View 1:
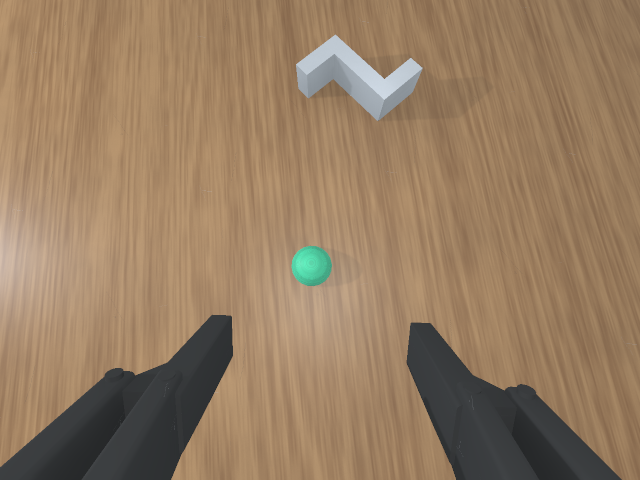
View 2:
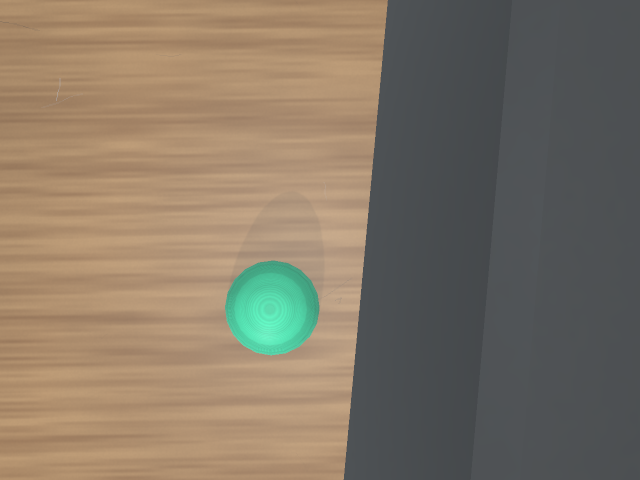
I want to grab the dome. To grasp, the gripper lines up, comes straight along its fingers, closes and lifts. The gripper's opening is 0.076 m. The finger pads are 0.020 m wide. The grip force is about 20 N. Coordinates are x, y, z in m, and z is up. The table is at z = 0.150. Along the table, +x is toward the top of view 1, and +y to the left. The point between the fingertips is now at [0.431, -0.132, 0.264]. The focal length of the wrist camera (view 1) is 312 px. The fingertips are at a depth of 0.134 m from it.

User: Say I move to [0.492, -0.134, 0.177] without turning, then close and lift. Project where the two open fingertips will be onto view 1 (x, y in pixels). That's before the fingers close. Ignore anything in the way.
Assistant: [272, 242] and [374, 245]

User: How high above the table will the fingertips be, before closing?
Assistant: 0.027 m

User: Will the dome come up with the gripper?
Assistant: No.

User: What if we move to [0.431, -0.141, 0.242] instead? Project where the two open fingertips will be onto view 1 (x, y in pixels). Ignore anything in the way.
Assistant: [262, 333] and [414, 338]

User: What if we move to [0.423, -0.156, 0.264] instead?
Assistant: [288, 357] and [467, 364]

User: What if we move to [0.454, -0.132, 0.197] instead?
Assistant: [262, 291] and [378, 295]

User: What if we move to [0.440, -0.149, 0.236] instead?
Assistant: [280, 315] and [424, 321]

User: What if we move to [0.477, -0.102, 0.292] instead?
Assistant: [139, 216] and [340, 223]

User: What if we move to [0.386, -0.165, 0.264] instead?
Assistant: [307, 454] and [498, 462]

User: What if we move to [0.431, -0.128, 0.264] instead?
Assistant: [223, 338] and [399, 344]

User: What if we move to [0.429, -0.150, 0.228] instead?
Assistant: [284, 336] and [424, 341]
